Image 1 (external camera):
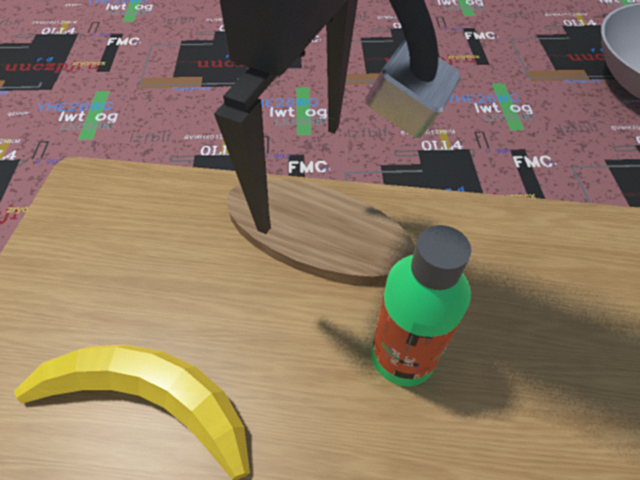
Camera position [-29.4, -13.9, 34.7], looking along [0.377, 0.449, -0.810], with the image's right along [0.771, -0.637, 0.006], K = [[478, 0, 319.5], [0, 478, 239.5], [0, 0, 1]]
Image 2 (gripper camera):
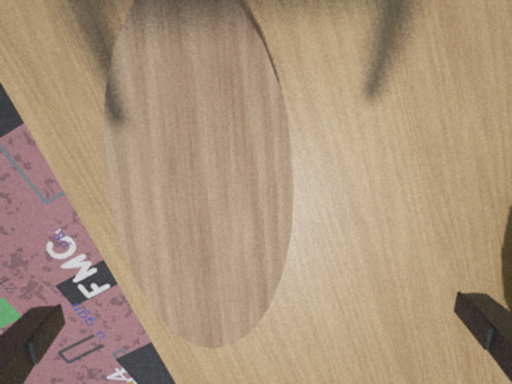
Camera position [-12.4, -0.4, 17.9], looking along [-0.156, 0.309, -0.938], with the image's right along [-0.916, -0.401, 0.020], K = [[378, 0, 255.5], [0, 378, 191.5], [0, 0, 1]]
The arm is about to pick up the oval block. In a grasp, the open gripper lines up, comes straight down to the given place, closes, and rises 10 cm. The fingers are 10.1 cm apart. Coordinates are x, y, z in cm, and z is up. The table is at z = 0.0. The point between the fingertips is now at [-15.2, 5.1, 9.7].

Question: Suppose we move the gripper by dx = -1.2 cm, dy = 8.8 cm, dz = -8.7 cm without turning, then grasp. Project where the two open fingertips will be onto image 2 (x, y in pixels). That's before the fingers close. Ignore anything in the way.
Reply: [117, 340] and [301, 335]

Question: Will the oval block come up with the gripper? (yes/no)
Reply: no
